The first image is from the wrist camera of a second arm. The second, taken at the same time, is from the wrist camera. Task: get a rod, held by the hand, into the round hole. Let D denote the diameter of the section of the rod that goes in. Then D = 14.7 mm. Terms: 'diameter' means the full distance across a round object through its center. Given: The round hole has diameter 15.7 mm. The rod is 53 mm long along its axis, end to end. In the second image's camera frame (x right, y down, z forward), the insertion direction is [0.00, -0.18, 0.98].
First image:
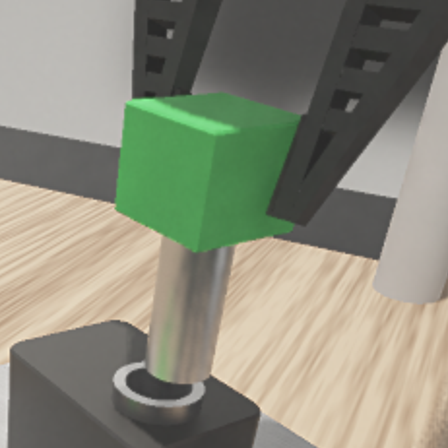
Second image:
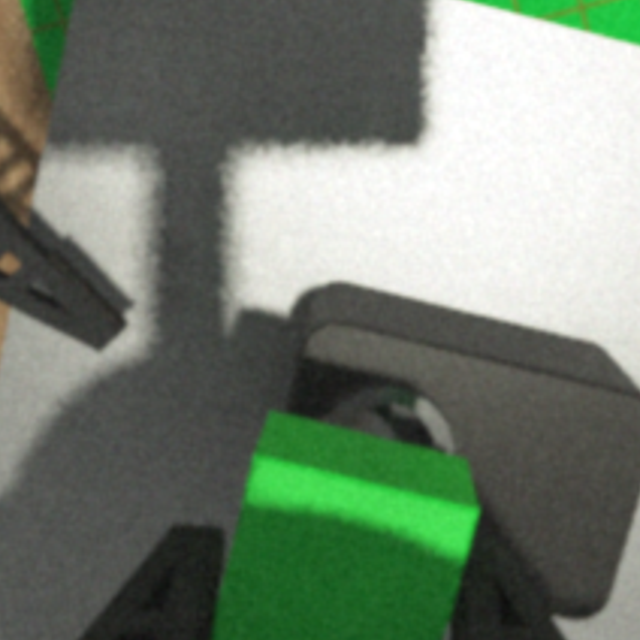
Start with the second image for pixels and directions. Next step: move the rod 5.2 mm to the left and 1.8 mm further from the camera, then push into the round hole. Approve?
No. That move goes the wrong way. Shift the rod 5.2 mm to the right and 1.8 mm further from the camera. Then push it straight in.
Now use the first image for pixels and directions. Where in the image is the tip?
(177, 366)
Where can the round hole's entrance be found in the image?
(158, 383)
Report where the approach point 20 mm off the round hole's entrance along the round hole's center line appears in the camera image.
(171, 302)
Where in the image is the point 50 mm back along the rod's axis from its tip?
(216, 129)
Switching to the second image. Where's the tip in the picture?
(350, 456)
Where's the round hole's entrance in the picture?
(385, 453)
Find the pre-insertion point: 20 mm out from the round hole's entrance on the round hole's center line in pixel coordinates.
(388, 496)
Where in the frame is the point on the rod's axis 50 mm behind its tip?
(339, 579)
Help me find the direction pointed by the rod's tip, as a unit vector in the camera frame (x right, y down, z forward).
[0.01, -0.15, 0.99]
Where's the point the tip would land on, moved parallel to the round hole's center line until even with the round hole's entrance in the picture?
(351, 443)
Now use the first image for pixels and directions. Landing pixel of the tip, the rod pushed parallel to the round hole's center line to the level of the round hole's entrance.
(173, 394)
